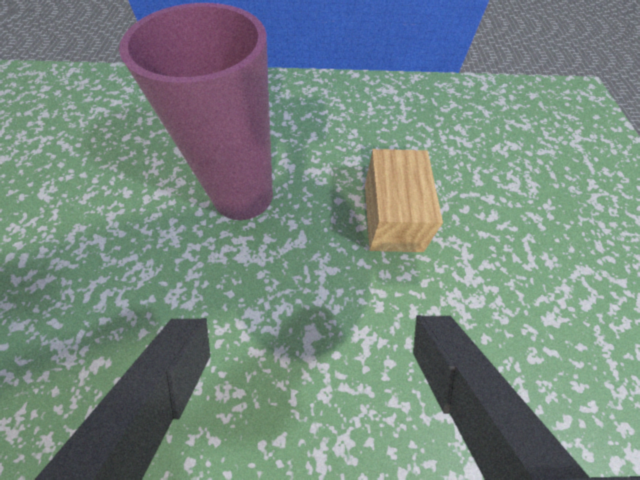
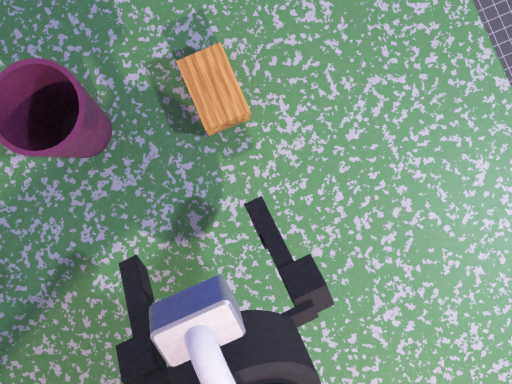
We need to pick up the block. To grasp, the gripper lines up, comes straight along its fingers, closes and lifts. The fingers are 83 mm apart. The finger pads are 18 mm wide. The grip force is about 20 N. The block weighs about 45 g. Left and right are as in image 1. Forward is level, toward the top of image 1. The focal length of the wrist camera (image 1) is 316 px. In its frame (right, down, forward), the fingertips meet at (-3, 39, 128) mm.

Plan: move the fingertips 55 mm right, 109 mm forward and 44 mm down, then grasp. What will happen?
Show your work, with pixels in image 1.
Open fingertips: (334, 191) and (452, 191)
Their height above the table: 14 mm
Way in: clear.
The fingers overlap it by 41 mm from their tips.
Width at the pads: 36 mm
Once gripped, the pads press on it head-on.
Weight: about 45 g
Center of mass: (398, 201)
The pads can hold that.
Answer: It's held firmly, and lifts cleanly.

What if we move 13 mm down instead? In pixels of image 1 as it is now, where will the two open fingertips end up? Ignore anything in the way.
(217, 343) and (406, 341)

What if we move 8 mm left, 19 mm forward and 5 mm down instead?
(201, 294) and (387, 292)

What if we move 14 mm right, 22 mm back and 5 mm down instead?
(239, 399) and (454, 395)

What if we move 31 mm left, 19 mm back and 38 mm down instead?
(158, 396) and (333, 392)

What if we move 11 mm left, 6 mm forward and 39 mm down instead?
(211, 342) and (370, 340)

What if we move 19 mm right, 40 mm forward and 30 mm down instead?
(271, 276) and (421, 274)

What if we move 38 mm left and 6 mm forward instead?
(119, 321) and (321, 318)
